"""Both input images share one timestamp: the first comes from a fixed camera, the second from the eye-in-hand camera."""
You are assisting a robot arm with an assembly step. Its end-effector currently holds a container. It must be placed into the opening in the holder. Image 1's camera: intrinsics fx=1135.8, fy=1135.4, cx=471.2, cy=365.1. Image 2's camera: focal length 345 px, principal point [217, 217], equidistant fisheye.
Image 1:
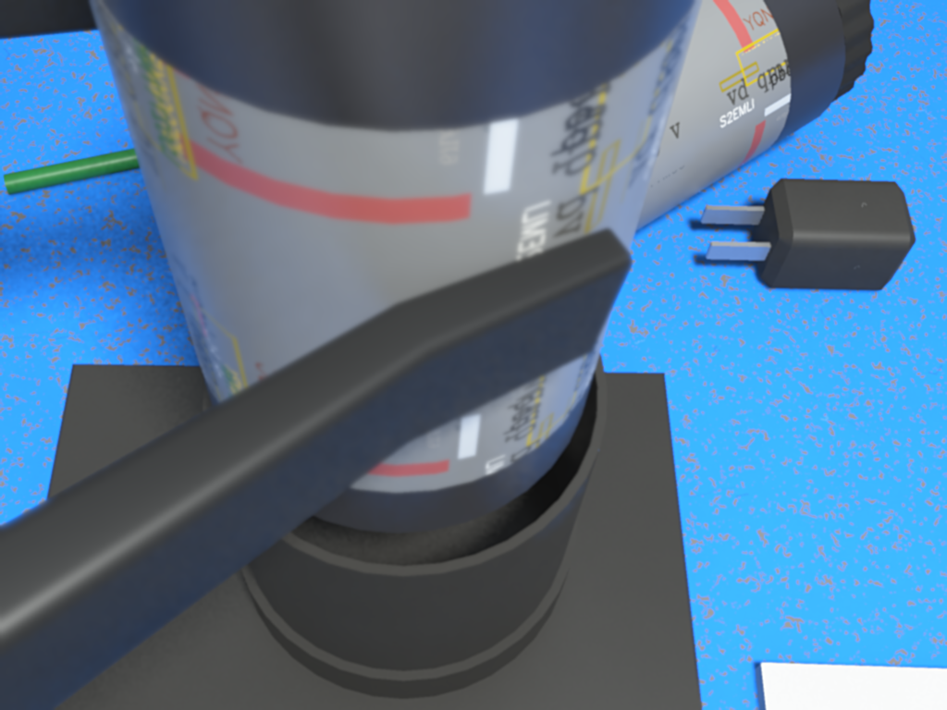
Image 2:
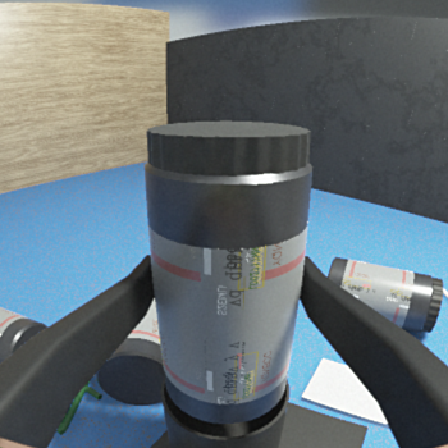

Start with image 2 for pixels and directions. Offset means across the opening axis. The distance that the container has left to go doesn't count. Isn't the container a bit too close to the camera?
Yes
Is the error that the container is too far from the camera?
No
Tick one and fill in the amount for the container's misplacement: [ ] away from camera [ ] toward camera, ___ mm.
Toward camera, 1.4 mm
